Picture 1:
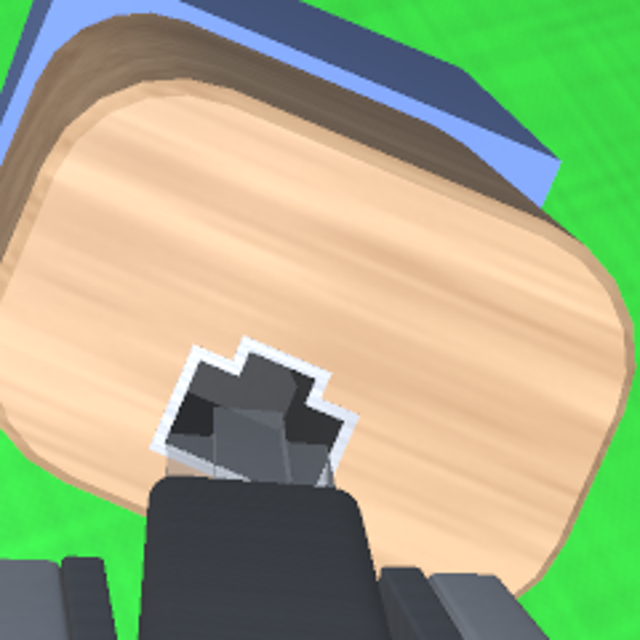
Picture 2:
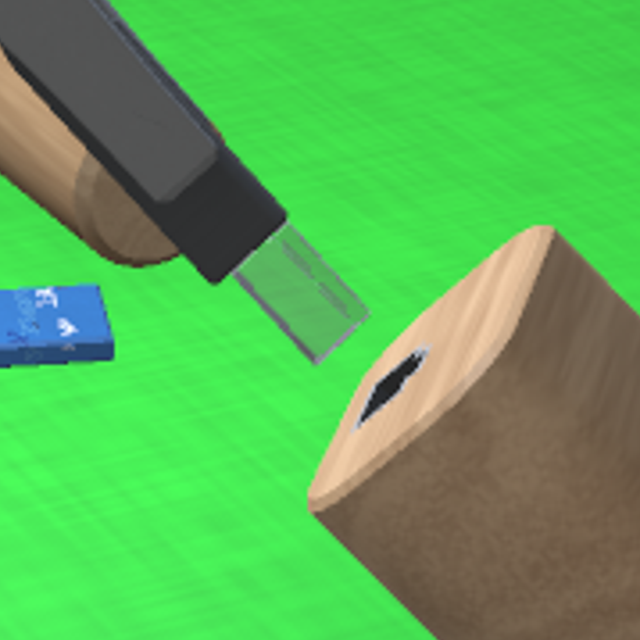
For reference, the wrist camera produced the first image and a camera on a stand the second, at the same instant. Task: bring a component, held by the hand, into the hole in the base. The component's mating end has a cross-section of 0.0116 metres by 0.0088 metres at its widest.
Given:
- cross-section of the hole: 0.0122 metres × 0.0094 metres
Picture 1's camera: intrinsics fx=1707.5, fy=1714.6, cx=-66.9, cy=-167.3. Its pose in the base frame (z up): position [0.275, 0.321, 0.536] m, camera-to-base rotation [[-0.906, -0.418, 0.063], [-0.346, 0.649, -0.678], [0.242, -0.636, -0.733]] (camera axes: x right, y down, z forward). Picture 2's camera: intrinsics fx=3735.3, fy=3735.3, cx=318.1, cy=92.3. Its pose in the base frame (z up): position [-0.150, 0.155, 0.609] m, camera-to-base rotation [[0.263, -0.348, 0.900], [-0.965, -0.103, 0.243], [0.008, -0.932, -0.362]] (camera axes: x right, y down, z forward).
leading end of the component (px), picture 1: (245, 482)
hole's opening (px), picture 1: (253, 431)
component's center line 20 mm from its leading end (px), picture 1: (254, 603)
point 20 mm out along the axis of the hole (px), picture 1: (295, 548)
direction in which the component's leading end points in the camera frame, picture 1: [0.15, 0.00, 0.99]
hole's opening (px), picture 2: (388, 387)
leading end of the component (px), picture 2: (336, 344)
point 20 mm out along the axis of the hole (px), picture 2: (271, 270)
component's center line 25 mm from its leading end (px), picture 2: (196, 189)
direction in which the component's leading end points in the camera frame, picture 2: [0.67, 0.74, 0.01]
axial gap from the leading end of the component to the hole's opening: 7.8 mm
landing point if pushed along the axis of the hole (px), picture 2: (382, 389)
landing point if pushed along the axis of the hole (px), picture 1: (232, 440)
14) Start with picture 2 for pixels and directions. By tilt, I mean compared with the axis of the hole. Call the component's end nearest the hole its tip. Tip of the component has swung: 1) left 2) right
1
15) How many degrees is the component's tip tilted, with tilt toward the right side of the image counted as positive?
-2°
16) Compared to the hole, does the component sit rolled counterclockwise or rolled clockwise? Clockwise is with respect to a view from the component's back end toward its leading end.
counterclockwise
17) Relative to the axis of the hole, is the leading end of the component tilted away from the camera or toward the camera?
toward
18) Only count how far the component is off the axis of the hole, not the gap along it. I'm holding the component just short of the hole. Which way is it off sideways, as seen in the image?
Left.
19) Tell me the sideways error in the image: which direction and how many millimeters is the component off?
Left, 0.6 mm
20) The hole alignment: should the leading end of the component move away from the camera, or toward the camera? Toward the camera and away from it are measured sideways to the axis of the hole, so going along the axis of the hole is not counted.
toward
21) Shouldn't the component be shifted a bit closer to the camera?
Yes
